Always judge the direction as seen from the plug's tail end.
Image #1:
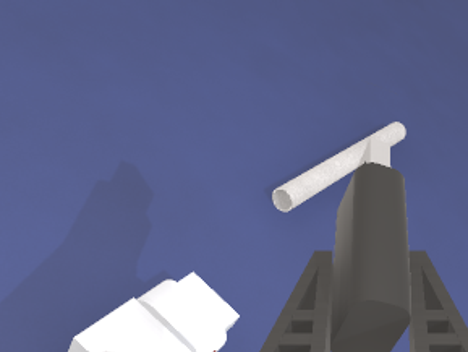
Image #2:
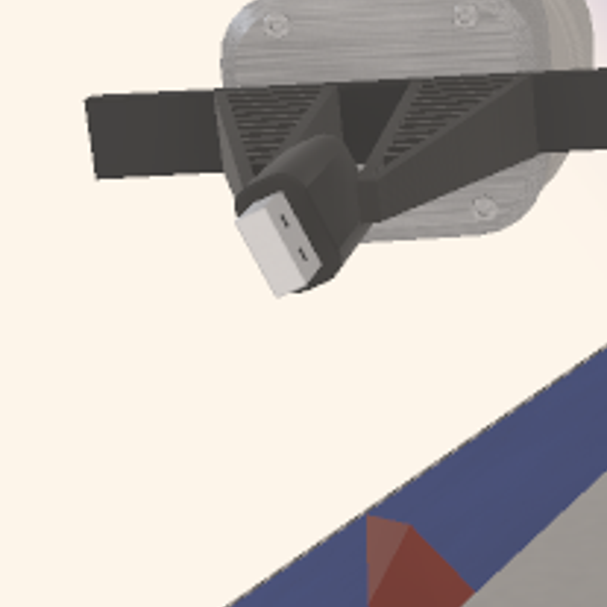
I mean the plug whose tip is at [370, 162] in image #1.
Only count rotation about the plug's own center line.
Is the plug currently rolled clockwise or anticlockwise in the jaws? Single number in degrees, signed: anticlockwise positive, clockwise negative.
-21

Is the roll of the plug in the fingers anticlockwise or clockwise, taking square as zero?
clockwise

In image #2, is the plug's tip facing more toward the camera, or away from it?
toward

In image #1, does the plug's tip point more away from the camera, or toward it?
away
